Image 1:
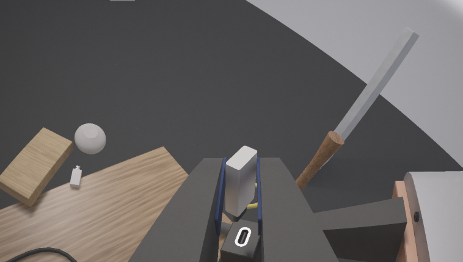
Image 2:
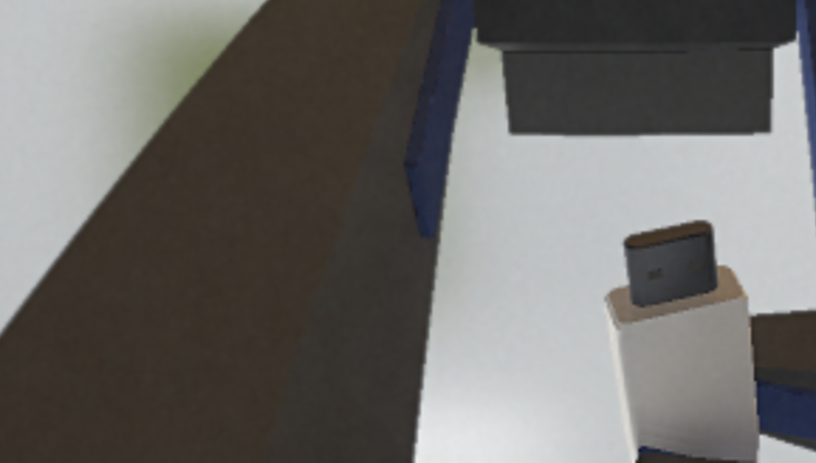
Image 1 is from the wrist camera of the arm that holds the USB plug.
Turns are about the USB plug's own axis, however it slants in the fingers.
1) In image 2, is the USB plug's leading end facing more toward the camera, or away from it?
toward
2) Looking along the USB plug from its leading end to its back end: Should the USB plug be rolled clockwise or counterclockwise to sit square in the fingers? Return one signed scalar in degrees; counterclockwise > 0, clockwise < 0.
-31
